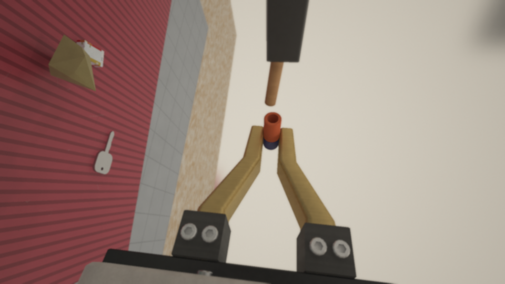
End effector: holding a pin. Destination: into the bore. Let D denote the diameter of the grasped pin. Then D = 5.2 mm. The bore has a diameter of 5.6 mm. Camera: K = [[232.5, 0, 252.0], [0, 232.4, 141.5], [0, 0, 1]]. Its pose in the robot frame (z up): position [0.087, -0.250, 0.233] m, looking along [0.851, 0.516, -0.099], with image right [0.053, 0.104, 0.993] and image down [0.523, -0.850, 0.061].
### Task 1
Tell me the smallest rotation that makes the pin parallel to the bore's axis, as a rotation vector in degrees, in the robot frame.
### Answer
[0, -5, 9]
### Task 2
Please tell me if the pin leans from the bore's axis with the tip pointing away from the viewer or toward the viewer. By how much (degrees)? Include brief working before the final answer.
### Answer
Tip at [270, 102]
10 mm back along its center line: [273, 84]
If it were straight, that would be at [271, 86]
The difference has a component of 2.8 px away from the viewer
At about 1.73 px/mm, that's 2.8 / 1.73 = 1.6 mm
Its back end leans asin(1.6 / 10) = 9° that way, so its tip points toward the viewer
So: Toward, 9°
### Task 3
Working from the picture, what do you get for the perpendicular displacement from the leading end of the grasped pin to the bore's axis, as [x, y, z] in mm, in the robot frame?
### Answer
[0.0, -2.1, 1.8]
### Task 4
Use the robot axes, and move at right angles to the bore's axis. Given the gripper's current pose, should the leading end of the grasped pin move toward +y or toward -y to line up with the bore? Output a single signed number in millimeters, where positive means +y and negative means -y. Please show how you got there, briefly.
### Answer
Move to the right ≈ 1.8 mm, along [0.03, 0.01, 1.00]
Move away from the viewer ≈ -2.1 mm, along [0.00, 1.00, -0.01]
y: 1.8 × 0.01 + -2.1 × 1.0 = -2.1 mm
So: -2.1
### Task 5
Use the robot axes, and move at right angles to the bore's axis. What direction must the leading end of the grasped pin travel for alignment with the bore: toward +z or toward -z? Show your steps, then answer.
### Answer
Move to the right ≈ 1.8 mm, along [0.03, 0.01, 1.00]
Move away from the viewer ≈ -2.1 mm, along [0.00, 1.00, -0.01]
z: 1.8 × 1.0 + -2.1 × -0.01 = 1.8 mm
So: +z
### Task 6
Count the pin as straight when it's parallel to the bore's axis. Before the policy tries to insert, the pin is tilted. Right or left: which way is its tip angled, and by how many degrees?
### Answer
Left, 5 degrees
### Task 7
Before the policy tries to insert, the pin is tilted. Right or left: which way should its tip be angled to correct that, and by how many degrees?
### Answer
Right, 5 degrees
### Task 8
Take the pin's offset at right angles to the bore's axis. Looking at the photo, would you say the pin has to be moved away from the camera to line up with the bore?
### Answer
No
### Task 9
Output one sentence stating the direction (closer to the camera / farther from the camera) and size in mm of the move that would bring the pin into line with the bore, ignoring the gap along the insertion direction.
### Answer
Move it 2.1 mm closer to the camera.
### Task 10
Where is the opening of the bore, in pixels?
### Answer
[272, 118]
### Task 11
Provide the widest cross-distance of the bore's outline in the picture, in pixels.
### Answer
12 px
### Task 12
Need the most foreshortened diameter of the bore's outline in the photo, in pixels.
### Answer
9 px
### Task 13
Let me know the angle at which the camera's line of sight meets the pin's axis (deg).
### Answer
50°
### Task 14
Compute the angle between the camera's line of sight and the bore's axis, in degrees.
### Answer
37°
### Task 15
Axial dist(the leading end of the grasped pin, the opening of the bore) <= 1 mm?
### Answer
No
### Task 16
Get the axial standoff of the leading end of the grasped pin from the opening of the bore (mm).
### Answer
8.9 mm
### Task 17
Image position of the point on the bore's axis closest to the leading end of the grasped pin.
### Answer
[273, 106]
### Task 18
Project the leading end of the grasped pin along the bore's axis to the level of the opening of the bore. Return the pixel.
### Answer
[269, 114]
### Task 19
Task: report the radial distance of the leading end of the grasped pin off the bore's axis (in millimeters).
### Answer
2.7 mm
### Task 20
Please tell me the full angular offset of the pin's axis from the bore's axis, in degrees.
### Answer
10°
